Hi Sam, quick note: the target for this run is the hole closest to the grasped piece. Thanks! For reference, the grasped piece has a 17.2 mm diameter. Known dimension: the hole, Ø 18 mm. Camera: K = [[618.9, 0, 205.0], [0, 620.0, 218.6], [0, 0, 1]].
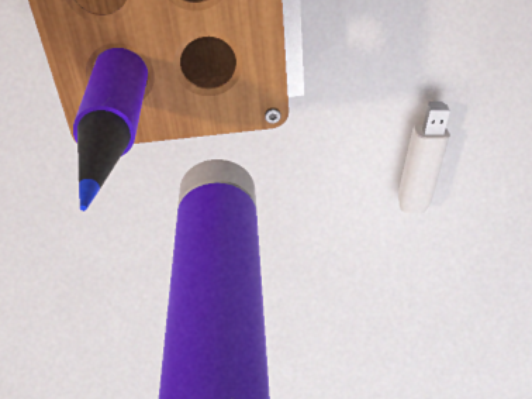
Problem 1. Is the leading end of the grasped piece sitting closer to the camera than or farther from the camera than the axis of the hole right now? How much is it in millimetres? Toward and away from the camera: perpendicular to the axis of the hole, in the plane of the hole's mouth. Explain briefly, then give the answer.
Leading end at (217, 189), hole at (208, 64)
Gap along the axis ≈ 68.7 mm
Pushed straight in, it lands at (218, 58)
Its miss has a component of 6.4 px closer to the camera
Scale that way ≈ 2.97 px/mm
Offset = 6.4 / 2.97 = 2.2 mm
So: Closer, 2.2 mm
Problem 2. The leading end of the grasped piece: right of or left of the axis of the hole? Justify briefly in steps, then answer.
Leading end at (217, 189), hole at (208, 64)
Gap along the axis ≈ 68.7 mm
Pushed straight in, it lands at (218, 58)
Its miss has a component of 10.2 px right
Scale that way ≈ 3.17 px/mm
Offset = 10.2 / 3.17 = 3.2 mm
So: Right
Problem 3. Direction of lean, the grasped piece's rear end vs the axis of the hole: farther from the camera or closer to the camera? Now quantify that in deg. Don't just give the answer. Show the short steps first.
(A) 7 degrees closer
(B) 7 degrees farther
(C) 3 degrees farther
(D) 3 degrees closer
If it were straight, the grasped piece would be seen about 37° from end-on
It's seen about 34° from end-on
Its rear end leans 37 - 34 = 3° closer to the camera, so its leading end points farther from the camera
So: D
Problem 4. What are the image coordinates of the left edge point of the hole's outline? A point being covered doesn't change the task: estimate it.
(179, 64)
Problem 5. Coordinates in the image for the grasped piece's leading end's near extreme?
(218, 160)
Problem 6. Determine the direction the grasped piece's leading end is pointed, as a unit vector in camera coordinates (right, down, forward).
[0.02, -0.61, 0.80]
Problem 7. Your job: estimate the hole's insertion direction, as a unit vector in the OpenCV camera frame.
[0.02, -0.63, 0.77]
